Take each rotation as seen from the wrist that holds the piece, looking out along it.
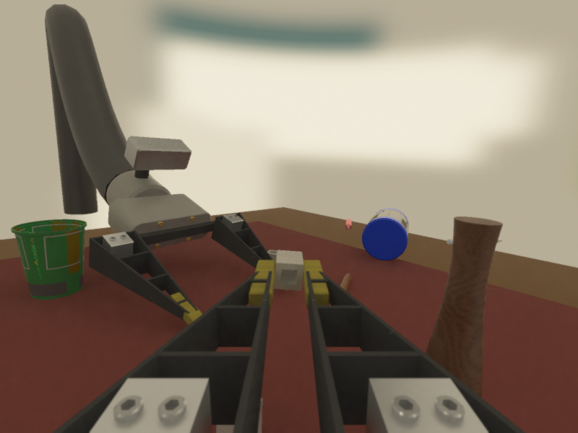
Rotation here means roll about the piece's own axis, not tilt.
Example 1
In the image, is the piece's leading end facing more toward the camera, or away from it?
Away
